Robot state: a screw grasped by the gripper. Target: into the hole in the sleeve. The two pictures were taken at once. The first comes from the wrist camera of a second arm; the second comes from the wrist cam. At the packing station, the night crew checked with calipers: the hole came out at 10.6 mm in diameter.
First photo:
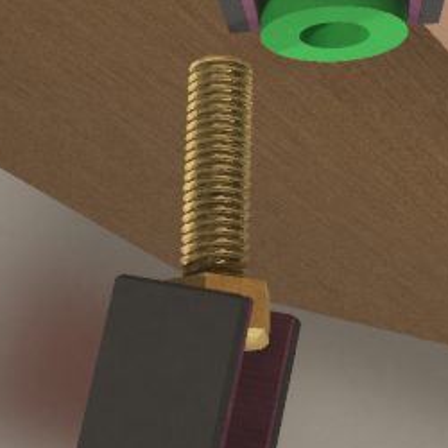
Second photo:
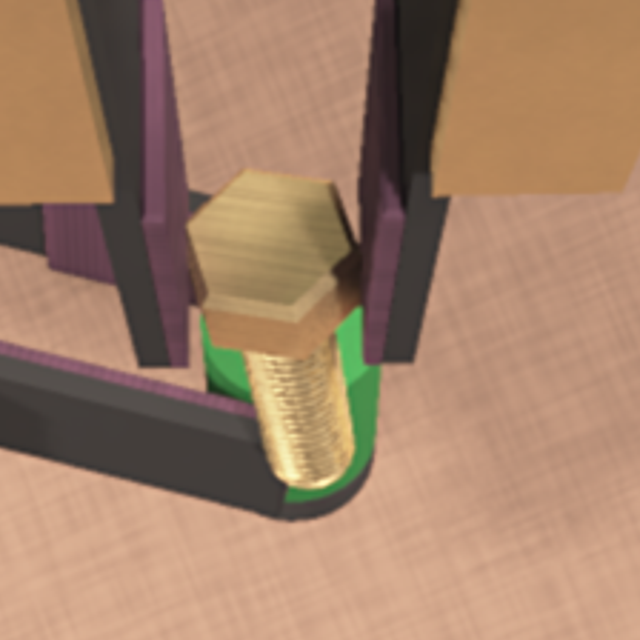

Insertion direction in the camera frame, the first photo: [-0.04, -0.97, 0.24]
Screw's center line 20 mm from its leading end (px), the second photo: (292, 362)
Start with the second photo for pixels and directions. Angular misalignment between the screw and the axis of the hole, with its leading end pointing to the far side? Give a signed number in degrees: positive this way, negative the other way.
1
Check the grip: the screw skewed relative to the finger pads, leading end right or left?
Right
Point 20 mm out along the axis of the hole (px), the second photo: (292, 220)
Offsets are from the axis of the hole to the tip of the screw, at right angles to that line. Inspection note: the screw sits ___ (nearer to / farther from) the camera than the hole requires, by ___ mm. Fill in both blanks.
Nearer to, 18.5 mm
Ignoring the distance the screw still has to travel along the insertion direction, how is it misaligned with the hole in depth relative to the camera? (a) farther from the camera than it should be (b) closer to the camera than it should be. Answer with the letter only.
b
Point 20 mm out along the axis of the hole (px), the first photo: (340, 165)
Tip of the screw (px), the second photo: (310, 451)
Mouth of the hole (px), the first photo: (334, 35)
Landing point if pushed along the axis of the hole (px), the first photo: (221, 56)
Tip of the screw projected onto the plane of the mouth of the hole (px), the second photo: (310, 459)
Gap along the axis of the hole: 2.0 mm
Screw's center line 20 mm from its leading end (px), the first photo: (216, 191)
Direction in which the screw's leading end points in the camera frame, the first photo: [0.00, -0.94, 0.33]
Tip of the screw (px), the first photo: (221, 68)
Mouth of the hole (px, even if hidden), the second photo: (292, 320)
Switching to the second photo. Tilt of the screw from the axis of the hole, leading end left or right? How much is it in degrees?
Right, 6°
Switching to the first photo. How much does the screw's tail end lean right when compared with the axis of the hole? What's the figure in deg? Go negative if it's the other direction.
-3
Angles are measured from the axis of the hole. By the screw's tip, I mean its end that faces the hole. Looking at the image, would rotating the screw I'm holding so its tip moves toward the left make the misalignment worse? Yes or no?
No
